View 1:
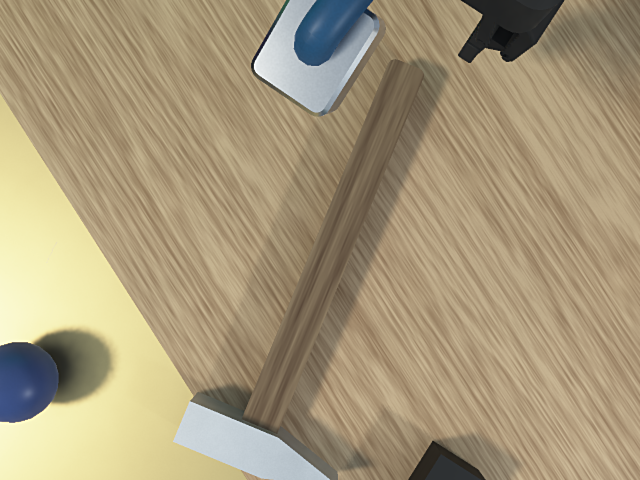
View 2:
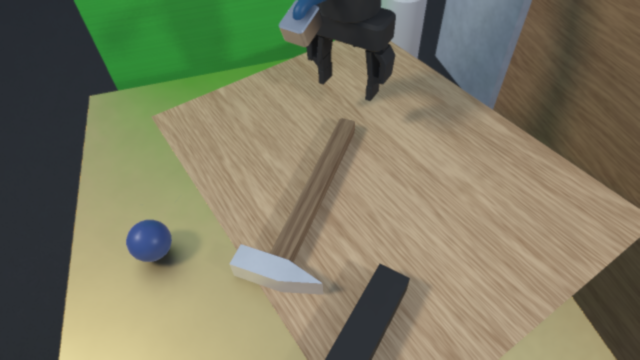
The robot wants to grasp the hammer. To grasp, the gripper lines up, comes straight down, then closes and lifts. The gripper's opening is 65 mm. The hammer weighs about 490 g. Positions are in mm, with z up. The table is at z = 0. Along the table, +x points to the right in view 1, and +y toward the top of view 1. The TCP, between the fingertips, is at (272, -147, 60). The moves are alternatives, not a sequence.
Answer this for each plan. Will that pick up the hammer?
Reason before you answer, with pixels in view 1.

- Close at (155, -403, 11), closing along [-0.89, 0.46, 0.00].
Open fingertips: (175, 419) and (267, 467)
Their height above the table: 11 mm
Way in: a finger hits the hammer at (286, 463).
Answer: No

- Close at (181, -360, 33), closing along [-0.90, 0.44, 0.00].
Open fingertips: (211, 357) and (310, 405)
Their height above the table: 33 mm
Way in: clear.
Between the pads: nothing. They close 14 mm short of it.
Answer: No
